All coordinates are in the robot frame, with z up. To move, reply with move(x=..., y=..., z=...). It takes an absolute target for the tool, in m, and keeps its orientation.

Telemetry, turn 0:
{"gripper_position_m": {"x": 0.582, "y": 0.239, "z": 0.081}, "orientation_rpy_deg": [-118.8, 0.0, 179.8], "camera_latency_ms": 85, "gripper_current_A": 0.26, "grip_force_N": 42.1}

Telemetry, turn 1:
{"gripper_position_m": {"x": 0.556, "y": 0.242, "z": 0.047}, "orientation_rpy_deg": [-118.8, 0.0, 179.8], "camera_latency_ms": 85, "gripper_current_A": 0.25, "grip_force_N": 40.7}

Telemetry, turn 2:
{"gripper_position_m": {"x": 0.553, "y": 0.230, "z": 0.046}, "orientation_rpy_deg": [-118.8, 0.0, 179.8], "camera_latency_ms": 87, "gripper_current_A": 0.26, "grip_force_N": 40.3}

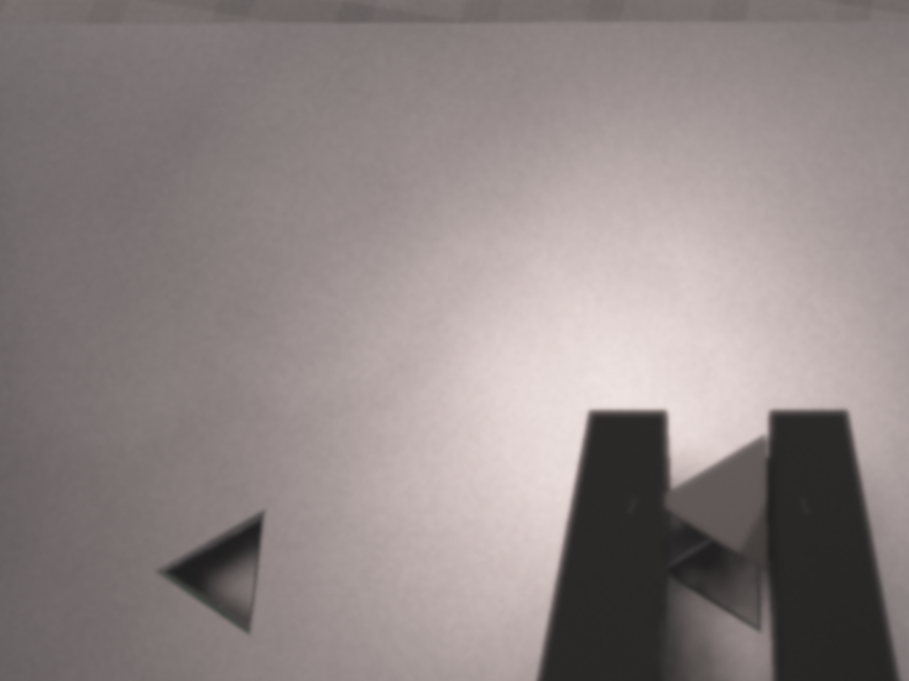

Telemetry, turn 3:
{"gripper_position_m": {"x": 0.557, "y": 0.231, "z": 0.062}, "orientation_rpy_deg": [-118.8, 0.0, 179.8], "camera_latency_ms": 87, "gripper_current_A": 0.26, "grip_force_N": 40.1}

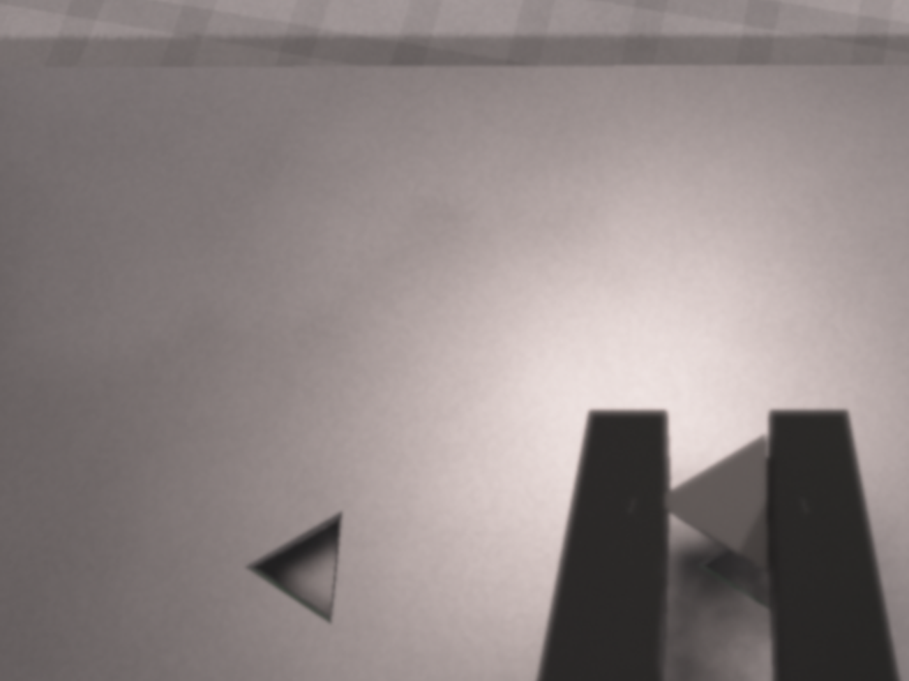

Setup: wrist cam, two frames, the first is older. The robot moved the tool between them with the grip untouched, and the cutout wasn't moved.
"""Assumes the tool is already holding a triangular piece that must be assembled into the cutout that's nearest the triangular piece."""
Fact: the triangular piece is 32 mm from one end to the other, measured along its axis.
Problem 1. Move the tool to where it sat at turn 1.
move(x=0.556, y=0.242, z=0.047)
